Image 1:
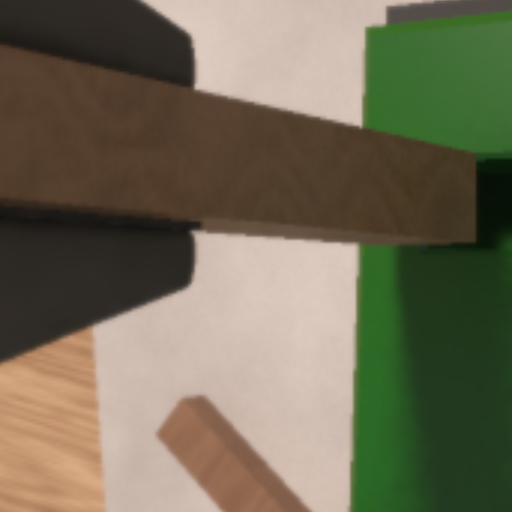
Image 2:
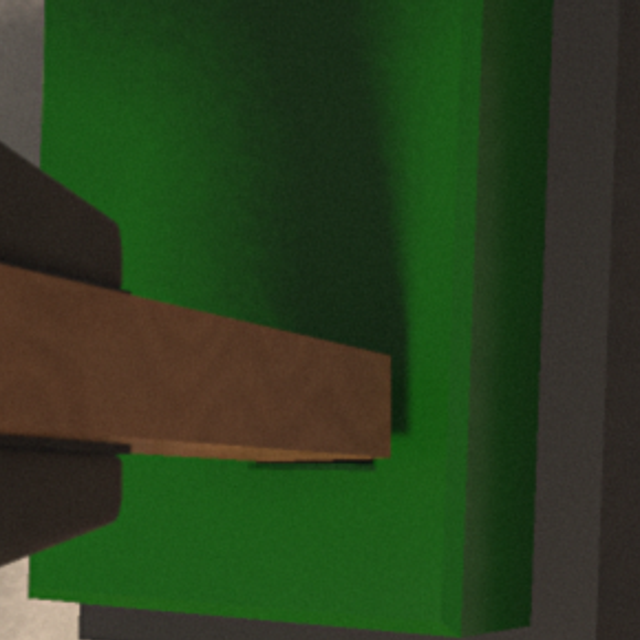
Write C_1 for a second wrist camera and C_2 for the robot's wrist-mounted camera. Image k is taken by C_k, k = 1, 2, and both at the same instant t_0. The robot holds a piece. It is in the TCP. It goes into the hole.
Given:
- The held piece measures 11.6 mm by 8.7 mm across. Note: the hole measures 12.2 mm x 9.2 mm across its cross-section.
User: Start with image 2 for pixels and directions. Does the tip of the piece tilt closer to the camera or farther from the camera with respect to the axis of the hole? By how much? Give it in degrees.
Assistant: farther, 3 degrees
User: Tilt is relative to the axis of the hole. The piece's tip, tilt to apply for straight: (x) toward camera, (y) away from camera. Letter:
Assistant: x
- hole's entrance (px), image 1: [482, 204]
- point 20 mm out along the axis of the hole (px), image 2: [193, 397]
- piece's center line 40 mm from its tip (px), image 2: [67, 374]
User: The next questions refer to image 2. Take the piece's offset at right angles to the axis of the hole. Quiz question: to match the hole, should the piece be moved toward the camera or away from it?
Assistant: Away from it
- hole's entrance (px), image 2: [311, 413]
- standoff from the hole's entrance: 4.7 mm
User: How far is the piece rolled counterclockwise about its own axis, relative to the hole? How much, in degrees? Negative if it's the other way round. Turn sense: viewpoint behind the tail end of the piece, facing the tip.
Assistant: 2
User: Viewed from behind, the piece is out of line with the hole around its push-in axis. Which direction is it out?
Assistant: Counterclockwise
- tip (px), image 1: [423, 201]
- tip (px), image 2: [329, 410]
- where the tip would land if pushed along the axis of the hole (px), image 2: [353, 413]
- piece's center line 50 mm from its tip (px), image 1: [75, 150]
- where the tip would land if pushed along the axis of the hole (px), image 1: [442, 203]
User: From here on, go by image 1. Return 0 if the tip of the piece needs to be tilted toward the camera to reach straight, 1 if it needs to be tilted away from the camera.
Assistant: 1
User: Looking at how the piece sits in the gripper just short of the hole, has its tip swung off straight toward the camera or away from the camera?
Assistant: Its tip has swung 3° toward the camera.
